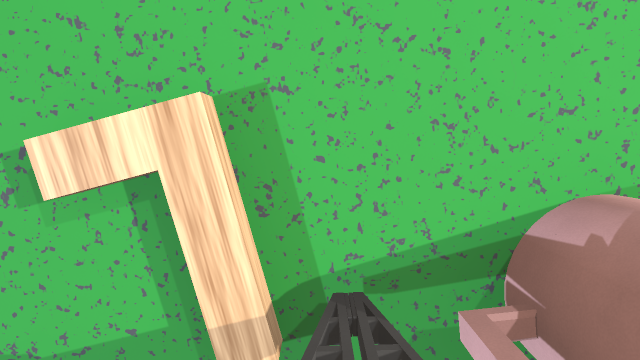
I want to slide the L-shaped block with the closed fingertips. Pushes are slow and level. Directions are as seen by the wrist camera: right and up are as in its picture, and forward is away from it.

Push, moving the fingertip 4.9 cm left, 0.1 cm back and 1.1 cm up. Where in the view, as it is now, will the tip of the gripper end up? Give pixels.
(230, 275)

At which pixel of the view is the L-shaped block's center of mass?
(183, 210)

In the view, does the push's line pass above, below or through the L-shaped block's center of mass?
Below it

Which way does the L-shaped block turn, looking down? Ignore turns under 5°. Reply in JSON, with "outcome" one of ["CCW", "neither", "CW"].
{"outcome": "CW"}

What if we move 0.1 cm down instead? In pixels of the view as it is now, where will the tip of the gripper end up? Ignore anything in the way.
(348, 303)
